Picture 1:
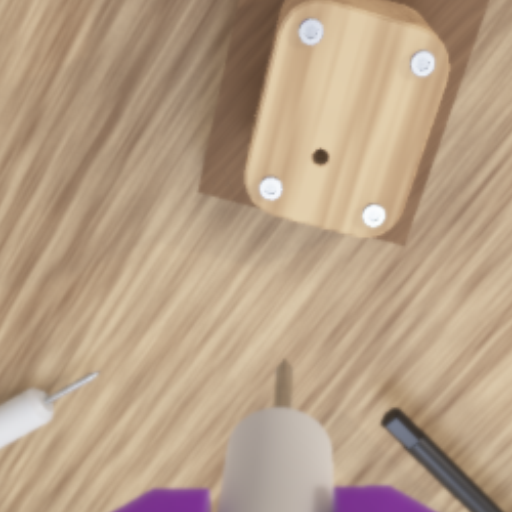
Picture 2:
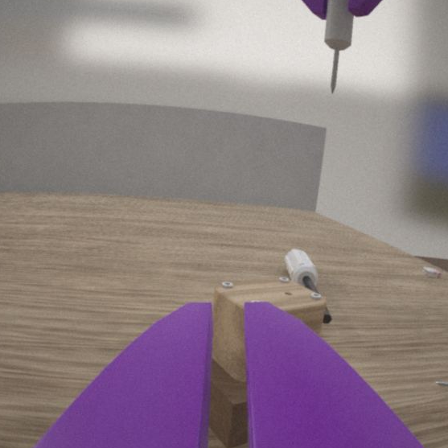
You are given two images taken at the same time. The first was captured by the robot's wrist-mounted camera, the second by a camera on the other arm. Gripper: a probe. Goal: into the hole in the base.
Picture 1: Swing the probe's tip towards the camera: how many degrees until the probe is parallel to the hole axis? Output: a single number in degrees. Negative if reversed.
1
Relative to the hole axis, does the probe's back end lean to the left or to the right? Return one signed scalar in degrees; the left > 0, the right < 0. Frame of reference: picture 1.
1
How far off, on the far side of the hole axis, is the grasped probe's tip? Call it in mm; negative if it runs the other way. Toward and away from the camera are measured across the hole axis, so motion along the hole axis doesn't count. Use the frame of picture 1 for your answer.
1.9
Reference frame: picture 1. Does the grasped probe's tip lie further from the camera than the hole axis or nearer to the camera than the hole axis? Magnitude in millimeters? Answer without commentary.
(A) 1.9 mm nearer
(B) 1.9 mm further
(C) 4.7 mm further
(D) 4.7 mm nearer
B
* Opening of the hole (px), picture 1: [320, 157]
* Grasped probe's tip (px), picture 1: [285, 359]
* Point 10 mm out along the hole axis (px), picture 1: [321, 172]
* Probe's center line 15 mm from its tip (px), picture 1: [281, 425]
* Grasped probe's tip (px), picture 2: [332, 94]
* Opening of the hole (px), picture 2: [288, 293]
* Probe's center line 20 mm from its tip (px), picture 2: [337, 43]
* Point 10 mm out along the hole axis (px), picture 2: [292, 269]
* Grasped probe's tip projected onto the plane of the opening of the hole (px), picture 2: [303, 297]
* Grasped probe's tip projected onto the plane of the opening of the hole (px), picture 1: [289, 169]
